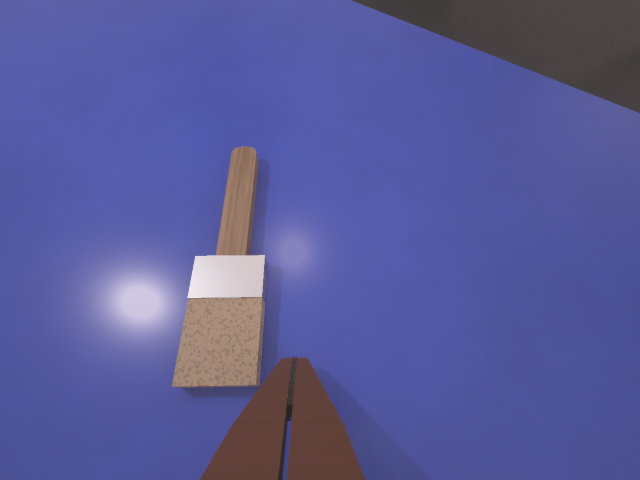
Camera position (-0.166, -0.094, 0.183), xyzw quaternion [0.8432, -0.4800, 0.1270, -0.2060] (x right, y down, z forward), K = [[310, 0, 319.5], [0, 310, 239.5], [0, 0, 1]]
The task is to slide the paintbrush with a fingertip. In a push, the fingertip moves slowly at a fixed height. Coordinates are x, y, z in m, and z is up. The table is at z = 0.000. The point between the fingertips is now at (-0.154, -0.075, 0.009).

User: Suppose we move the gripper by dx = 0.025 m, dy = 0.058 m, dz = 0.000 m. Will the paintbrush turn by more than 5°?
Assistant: Yes.

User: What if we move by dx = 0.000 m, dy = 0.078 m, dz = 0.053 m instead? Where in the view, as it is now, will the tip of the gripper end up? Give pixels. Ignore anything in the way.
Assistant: (134, 250)

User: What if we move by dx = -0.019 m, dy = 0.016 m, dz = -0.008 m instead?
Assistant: (252, 381)
